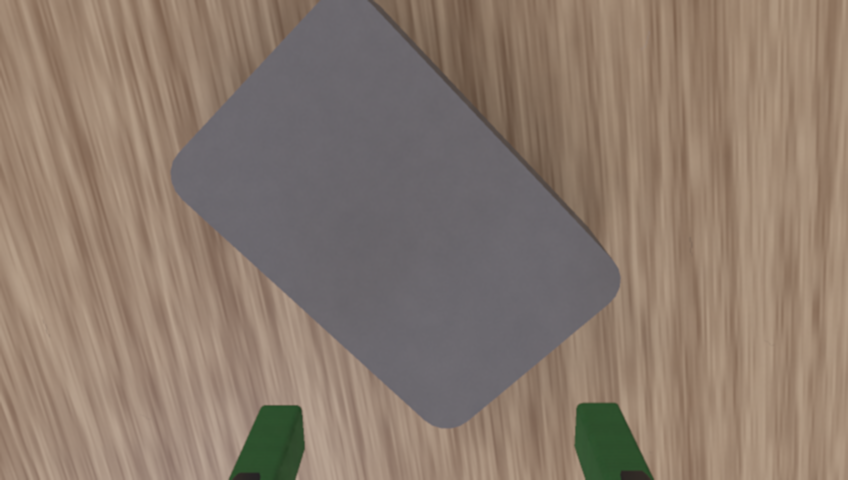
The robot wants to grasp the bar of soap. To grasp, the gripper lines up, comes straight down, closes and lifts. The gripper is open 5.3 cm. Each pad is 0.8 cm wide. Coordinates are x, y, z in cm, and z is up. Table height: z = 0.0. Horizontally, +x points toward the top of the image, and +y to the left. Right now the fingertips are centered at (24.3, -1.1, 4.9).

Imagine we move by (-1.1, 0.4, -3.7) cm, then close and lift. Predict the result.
It slips out as the fingers close.

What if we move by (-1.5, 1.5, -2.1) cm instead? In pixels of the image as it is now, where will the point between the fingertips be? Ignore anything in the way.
(373, 432)

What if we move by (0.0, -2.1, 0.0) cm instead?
(545, 427)

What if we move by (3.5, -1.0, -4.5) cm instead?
(480, 198)

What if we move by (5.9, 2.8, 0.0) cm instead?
(276, 124)
